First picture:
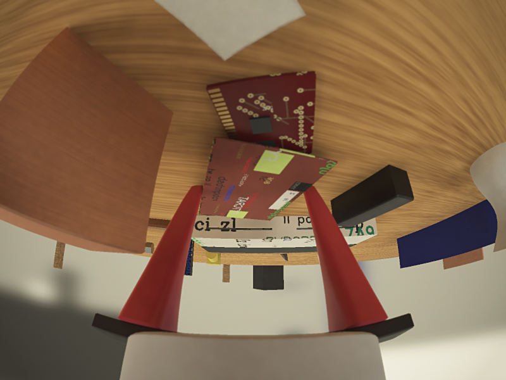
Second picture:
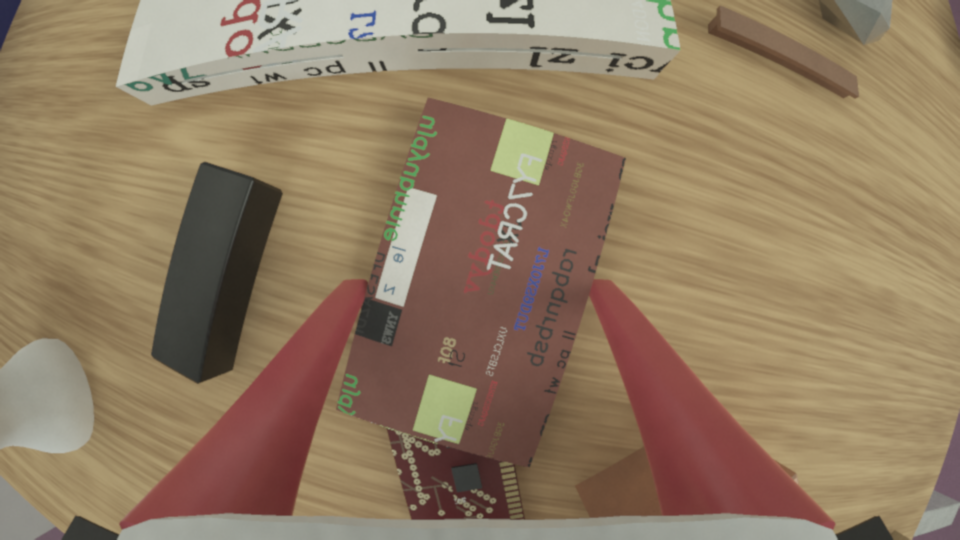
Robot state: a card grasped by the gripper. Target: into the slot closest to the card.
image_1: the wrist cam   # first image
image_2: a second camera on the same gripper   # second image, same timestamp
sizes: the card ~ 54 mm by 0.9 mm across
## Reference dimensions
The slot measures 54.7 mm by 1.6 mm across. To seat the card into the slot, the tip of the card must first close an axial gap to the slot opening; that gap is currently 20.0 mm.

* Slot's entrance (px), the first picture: x=238, y=228
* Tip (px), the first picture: x=235, y=217
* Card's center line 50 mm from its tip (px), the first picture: x=255, y=188
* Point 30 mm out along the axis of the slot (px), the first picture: x=236, y=218
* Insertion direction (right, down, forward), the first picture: [0.00, 0.41, 0.91]
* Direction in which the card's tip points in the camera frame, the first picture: [-0.29, 0.41, 0.86]
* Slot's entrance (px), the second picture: x=522, y=50
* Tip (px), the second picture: x=528, y=125
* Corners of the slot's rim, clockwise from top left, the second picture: x=419, y=49, x=620, y=56, x=618, y=59, x=420, y=52
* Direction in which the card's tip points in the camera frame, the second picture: [0.29, -0.96, -0.01]
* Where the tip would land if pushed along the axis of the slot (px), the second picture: x=525, y=57
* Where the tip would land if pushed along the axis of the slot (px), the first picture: x=237, y=224
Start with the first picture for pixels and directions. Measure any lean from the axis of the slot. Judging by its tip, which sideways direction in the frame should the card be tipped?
Right
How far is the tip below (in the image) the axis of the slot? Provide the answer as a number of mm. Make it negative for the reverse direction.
-4.0
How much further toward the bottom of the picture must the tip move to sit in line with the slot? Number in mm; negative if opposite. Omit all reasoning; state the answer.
4.0
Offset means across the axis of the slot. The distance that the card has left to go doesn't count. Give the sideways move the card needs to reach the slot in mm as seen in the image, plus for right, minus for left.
+1.4 mm
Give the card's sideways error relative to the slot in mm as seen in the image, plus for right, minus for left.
-1.4 mm
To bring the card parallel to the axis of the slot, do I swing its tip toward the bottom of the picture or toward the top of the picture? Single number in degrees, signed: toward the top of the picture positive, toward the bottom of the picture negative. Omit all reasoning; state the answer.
1
